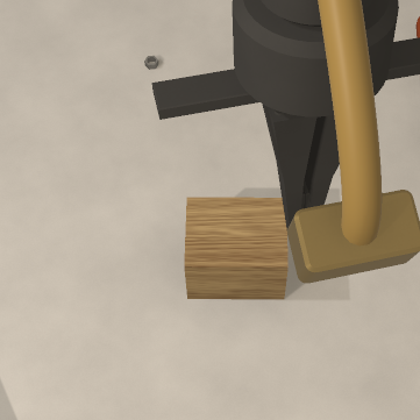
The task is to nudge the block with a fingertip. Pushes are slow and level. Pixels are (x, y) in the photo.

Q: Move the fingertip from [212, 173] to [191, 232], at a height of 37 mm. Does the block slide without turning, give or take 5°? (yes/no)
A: no

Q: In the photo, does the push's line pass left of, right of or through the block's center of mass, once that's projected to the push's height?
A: Left of it

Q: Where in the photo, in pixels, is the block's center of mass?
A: [236, 249]

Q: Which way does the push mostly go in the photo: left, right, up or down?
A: down
